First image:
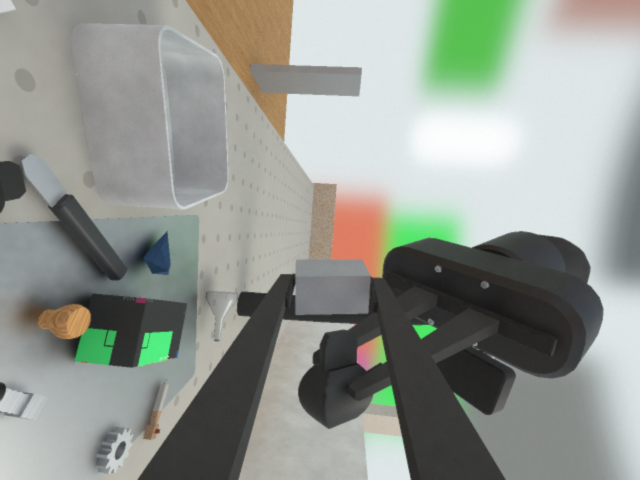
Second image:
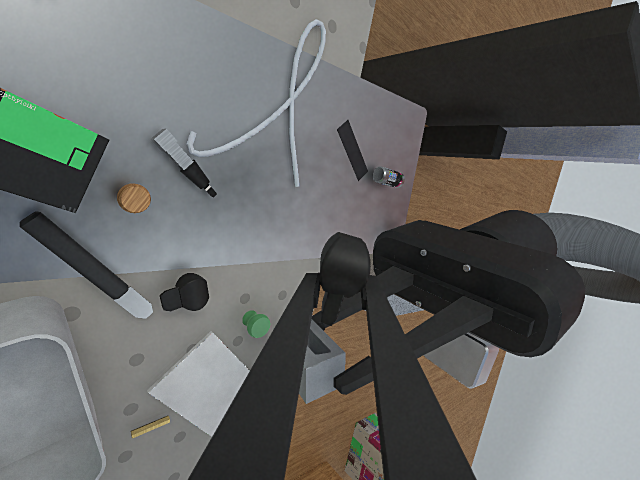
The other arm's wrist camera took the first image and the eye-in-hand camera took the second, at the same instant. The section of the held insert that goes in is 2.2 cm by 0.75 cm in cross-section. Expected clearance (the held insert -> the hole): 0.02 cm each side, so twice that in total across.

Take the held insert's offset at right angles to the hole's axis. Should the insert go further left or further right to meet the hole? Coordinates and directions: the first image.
left
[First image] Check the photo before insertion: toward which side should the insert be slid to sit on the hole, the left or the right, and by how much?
The left, 1.4 mm
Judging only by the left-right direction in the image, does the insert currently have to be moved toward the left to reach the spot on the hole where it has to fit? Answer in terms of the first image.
Yes
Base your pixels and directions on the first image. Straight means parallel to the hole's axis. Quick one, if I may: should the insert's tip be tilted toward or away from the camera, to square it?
Toward
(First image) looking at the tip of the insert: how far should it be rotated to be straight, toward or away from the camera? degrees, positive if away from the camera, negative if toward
-19.8°
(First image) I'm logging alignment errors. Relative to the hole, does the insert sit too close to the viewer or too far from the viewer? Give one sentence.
It sits too close to the viewer.
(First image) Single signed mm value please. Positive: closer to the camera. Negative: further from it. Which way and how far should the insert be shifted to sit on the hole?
-7.5
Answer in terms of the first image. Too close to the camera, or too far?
Too close.
